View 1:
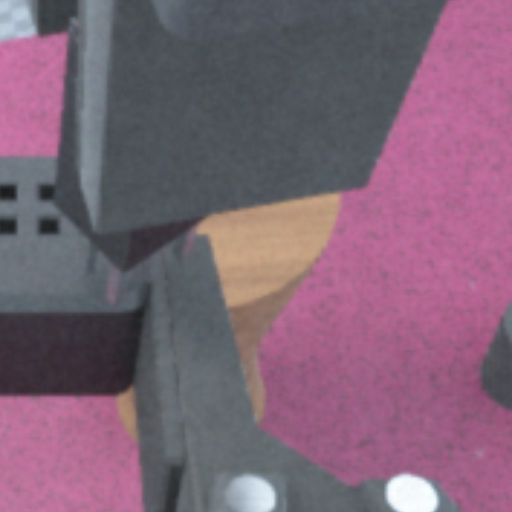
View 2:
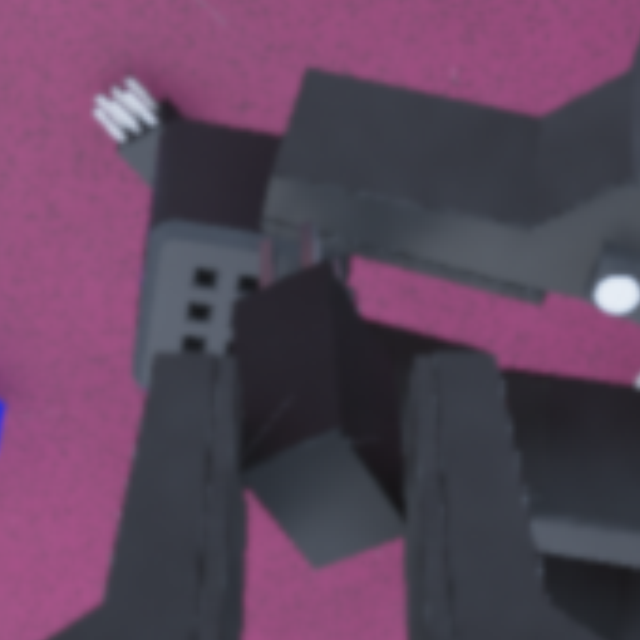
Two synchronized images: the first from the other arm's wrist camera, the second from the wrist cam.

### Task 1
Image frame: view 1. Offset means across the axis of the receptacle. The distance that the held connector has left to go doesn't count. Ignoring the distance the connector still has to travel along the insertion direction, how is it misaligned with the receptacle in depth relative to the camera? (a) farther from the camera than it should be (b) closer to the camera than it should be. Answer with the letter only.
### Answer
b

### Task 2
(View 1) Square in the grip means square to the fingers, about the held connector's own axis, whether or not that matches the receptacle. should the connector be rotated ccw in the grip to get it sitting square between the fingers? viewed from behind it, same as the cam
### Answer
no

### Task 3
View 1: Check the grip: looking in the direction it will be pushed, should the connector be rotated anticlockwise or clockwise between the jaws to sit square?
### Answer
It should be rotated clockwise between the jaws.

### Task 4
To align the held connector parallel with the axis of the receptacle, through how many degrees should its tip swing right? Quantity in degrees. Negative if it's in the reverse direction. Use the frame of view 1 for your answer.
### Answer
2

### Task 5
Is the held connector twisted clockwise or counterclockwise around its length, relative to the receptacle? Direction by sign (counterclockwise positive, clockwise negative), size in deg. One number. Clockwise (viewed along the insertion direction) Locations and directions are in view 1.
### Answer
39

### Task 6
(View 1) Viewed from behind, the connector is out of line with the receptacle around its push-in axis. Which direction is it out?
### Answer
Counterclockwise
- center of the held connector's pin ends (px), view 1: (133, 261)
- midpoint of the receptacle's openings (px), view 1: (49, 208)
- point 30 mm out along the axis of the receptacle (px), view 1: (53, 9)
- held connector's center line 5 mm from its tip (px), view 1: (138, 236)
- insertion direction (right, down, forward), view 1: [0.00, 0.51, 0.86]
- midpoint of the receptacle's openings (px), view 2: (221, 316)
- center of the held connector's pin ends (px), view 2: (309, 269)
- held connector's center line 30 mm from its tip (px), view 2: (323, 454)
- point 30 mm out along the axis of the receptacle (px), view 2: (212, 506)
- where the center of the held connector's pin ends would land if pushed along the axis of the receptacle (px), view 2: (309, 263)
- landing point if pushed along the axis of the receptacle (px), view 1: (132, 267)

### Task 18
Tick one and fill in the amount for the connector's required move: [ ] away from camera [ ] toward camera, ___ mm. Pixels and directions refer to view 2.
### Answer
Away from camera, 8.1 mm
